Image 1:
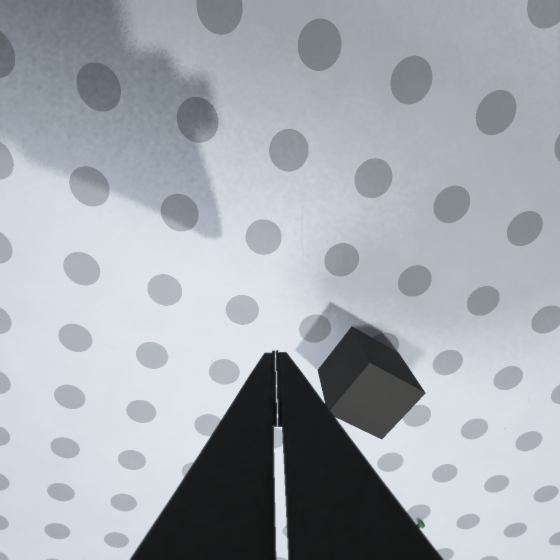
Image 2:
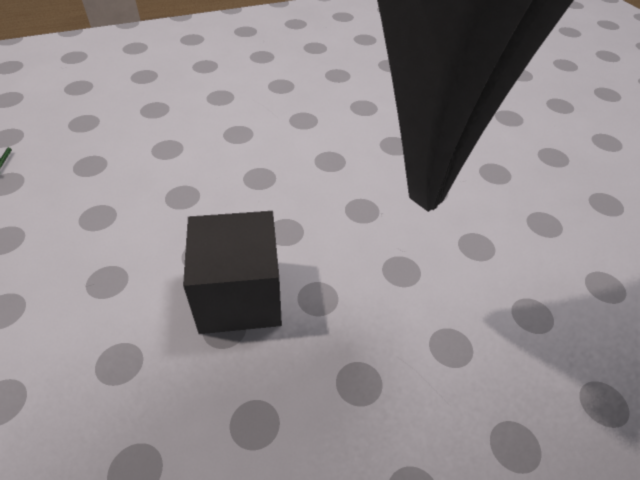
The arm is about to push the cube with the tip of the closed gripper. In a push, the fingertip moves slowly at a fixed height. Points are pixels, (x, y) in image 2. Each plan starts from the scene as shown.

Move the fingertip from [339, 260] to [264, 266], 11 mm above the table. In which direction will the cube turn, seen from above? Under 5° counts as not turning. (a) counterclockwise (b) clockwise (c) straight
a

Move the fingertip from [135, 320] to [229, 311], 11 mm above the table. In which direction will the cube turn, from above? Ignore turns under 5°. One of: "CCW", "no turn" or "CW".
CCW

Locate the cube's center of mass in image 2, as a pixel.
[235, 272]
